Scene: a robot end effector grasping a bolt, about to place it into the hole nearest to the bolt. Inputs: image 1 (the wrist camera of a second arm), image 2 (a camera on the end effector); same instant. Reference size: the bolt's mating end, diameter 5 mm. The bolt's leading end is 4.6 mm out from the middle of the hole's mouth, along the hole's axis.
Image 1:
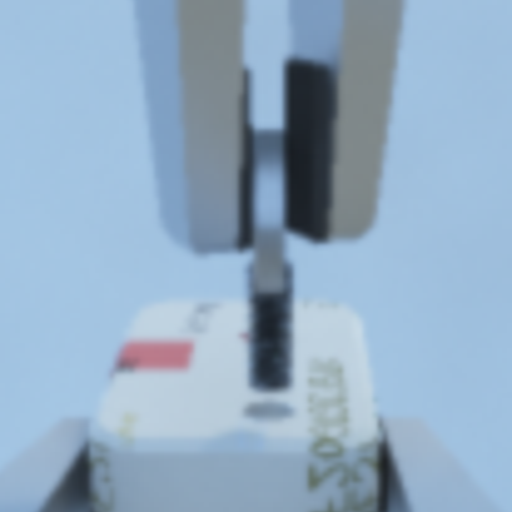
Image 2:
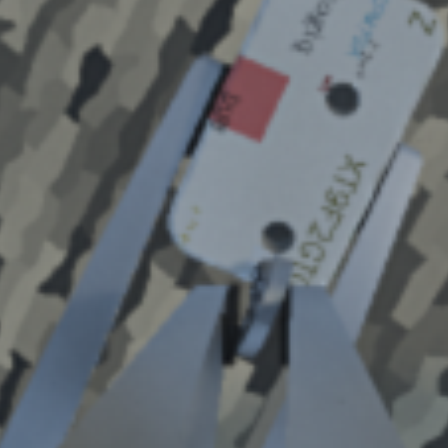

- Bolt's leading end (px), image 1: (270, 386)
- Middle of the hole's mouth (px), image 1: (268, 410)
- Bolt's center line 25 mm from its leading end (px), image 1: (269, 151)
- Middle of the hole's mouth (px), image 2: (277, 237)
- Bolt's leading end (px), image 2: (266, 272)
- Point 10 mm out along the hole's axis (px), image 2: (276, 252)
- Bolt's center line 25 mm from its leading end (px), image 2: (262, 317)
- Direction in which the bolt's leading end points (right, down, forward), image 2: [-0.02, -0.33, 0.94]
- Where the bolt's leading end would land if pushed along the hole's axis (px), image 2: (267, 265)
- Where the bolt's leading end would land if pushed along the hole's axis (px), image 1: (270, 427)
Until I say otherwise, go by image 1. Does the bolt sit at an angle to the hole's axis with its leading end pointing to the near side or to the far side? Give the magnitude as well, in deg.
0 degrees
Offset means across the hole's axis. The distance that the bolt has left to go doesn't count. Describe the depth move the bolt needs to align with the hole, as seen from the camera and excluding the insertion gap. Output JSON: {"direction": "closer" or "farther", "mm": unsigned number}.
{"direction": "farther", "mm": 5.4}
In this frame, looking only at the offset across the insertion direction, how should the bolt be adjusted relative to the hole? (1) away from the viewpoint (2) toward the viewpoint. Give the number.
1
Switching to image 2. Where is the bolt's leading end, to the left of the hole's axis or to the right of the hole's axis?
Left
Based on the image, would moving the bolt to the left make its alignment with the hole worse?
Yes
